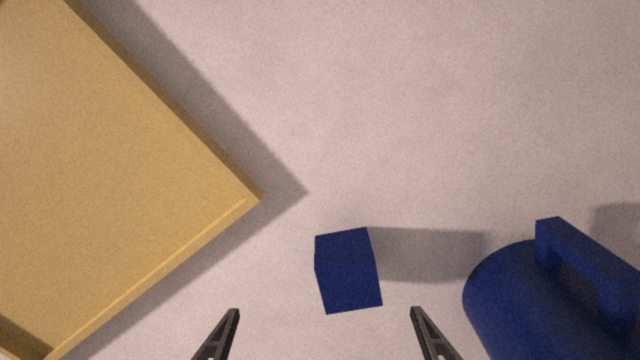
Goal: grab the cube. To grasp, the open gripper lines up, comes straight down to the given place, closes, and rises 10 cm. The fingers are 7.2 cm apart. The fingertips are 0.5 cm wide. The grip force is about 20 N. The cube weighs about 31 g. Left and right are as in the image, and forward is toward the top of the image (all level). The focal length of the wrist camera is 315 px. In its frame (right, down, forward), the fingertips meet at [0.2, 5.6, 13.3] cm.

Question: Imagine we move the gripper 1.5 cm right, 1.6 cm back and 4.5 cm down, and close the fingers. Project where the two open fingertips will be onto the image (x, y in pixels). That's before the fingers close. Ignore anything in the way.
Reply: [287, 275] and [412, 273]

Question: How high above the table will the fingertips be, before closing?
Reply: 2.2 cm

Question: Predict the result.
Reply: It's held firmly, and lifts cleanly.

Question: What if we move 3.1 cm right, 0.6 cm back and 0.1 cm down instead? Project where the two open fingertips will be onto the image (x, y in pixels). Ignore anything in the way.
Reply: [314, 322] and [480, 320]

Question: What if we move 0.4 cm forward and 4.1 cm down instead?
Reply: [257, 248] and [390, 246]

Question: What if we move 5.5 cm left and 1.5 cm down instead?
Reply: [130, 288] and [284, 286]

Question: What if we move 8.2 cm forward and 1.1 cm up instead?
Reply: [204, 127] and [449, 122]

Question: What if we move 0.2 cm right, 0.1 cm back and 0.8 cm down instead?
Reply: [248, 300] and [409, 298]

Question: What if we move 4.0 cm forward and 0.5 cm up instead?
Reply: [225, 236] and [425, 234]
